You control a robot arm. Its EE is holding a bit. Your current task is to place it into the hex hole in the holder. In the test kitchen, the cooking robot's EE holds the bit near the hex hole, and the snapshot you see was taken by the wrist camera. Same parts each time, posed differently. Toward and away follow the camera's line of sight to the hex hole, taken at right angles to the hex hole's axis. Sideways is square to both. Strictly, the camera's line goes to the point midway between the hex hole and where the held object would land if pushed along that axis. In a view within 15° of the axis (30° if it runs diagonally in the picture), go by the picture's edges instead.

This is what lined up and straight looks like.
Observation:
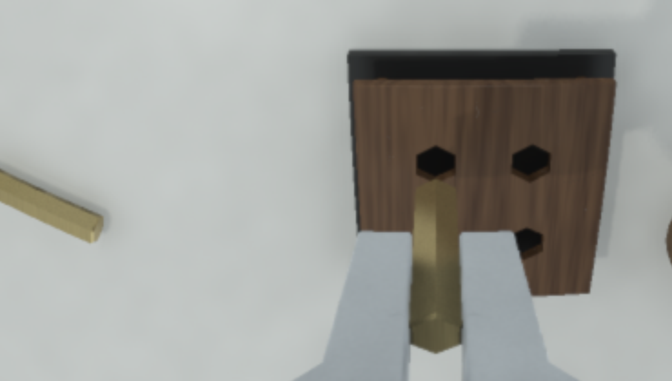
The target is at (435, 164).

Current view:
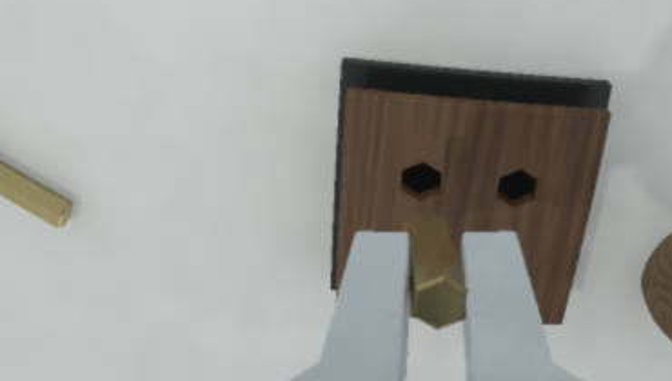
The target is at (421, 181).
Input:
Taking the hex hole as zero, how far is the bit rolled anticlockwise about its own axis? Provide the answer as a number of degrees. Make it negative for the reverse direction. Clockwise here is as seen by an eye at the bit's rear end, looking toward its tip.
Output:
-2
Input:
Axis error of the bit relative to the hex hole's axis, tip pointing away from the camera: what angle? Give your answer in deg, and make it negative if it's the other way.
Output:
+18
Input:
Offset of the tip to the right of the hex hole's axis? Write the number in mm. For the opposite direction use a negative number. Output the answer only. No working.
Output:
+0.9
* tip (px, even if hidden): (424, 231)

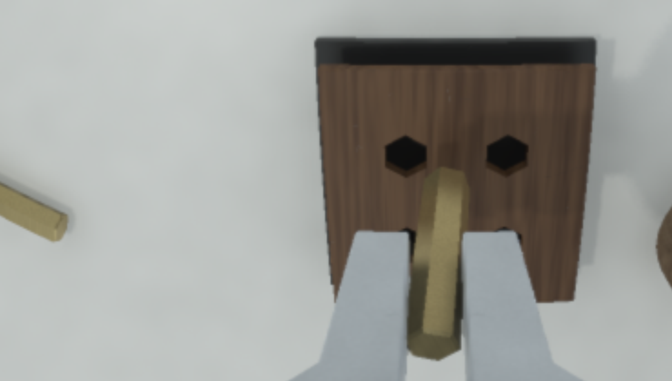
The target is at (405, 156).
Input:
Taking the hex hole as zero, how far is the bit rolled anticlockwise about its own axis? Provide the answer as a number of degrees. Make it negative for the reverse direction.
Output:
+16
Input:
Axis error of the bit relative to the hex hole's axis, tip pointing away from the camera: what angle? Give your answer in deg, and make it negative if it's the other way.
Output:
-13
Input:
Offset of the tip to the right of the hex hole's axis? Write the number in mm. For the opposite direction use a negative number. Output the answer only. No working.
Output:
+8.8
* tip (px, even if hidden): (447, 182)

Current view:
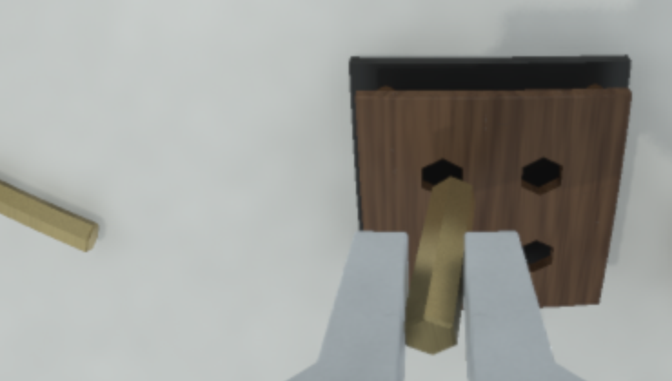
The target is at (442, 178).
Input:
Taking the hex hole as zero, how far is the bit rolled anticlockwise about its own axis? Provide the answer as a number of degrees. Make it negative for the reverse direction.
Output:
+8
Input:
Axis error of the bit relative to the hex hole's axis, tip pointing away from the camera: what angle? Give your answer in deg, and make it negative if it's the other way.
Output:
+1
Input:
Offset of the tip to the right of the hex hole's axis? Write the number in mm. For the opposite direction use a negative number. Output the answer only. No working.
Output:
+2.4
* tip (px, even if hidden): (454, 194)

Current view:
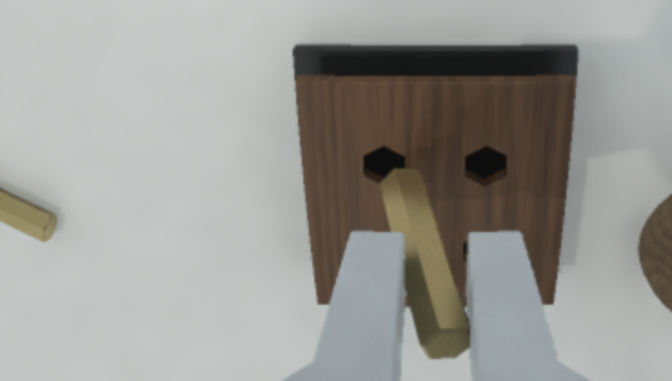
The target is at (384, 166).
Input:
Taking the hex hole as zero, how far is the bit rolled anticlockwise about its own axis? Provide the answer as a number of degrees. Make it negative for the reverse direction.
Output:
+18
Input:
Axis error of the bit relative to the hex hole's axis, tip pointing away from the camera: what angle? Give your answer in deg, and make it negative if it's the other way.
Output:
-8
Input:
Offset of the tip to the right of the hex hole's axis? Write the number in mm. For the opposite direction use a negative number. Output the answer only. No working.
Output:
+4.0
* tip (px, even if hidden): (401, 182)

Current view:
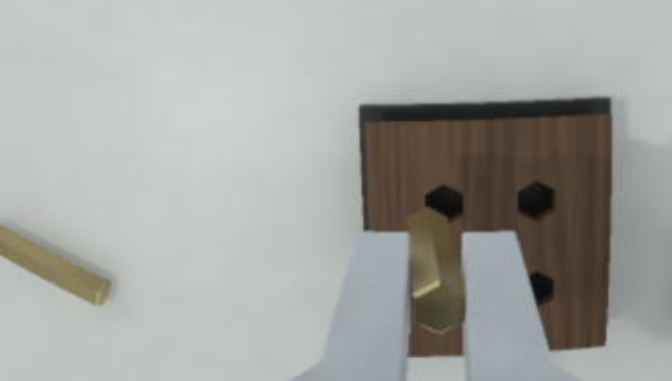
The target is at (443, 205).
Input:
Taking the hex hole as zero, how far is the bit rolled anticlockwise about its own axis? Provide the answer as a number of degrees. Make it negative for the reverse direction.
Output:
-1
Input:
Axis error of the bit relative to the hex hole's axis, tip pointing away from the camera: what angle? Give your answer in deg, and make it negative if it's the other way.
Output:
0
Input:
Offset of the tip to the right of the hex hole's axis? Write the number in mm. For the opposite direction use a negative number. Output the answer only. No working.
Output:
-3.6
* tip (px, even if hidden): (426, 226)

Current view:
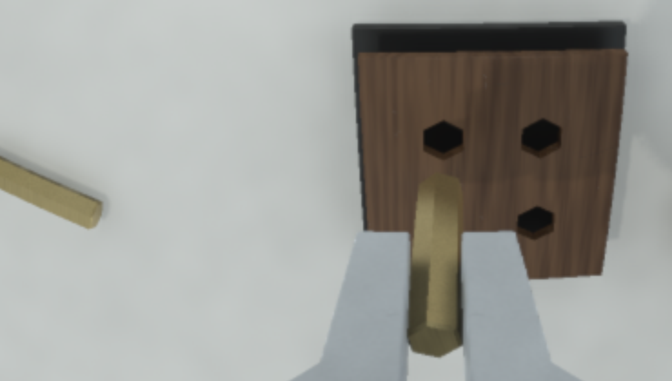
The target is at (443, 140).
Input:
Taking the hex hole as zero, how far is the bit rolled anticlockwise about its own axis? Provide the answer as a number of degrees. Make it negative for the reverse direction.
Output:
+13
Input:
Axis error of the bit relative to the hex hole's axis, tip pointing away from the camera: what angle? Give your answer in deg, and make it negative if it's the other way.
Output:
-5
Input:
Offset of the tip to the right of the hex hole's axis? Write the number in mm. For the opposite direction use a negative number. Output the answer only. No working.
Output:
-0.7
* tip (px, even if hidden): (441, 188)

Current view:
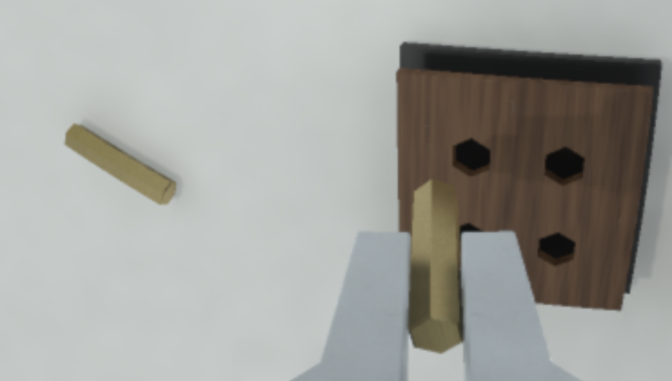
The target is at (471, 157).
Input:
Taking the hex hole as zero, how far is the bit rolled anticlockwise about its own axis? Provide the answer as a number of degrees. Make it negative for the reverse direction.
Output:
+11
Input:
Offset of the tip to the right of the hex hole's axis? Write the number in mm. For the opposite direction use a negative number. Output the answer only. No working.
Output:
-3.2
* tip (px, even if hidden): (436, 196)
